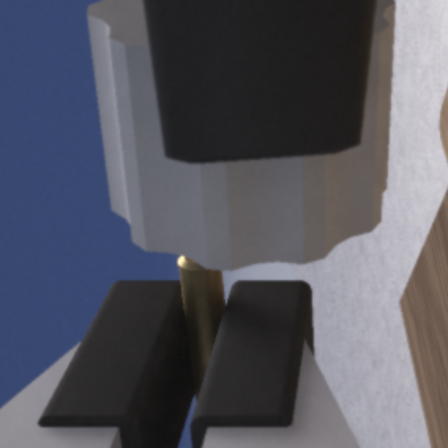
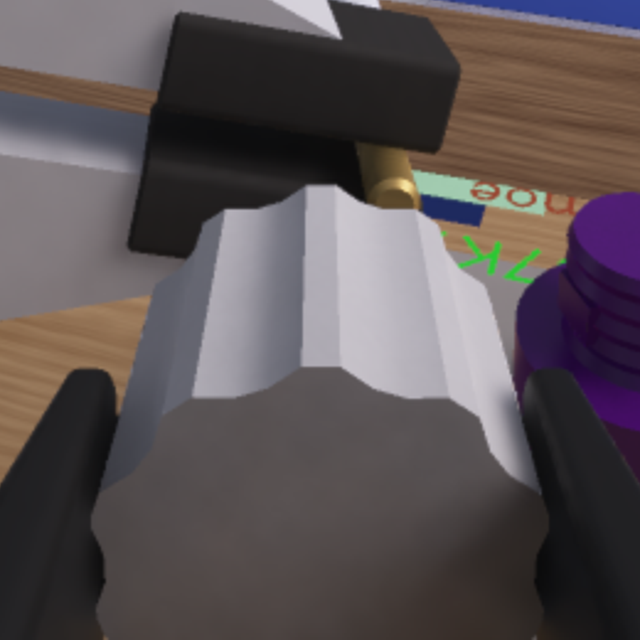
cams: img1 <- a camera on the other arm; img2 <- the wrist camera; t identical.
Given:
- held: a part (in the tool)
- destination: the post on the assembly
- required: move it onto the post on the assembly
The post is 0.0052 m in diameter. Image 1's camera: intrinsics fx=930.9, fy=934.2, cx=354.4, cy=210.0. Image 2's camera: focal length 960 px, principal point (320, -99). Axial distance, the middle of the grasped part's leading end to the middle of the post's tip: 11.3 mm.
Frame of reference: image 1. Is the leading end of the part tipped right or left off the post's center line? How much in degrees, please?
left, 2 degrees
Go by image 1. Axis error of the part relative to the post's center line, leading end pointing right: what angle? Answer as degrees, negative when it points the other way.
-2
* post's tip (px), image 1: (199, 254)
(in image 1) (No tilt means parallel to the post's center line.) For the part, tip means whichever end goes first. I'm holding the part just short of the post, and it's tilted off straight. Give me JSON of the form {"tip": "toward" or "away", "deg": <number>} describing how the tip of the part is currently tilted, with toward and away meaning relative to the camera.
{"tip": "away", "deg": 3}
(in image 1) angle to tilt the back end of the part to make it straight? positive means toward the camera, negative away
-3°
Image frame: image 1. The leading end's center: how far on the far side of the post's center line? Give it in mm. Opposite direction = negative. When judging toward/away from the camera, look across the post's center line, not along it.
-7.5
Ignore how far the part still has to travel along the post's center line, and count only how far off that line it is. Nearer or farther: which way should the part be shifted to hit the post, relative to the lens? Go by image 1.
Farther
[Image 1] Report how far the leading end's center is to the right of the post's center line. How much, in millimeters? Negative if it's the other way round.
+6.7
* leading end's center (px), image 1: (251, 194)
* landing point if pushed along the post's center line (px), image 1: (258, 281)
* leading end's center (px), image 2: (320, 344)
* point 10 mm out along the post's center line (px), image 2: (409, 264)
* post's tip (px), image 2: (394, 206)
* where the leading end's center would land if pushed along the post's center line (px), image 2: (314, 269)
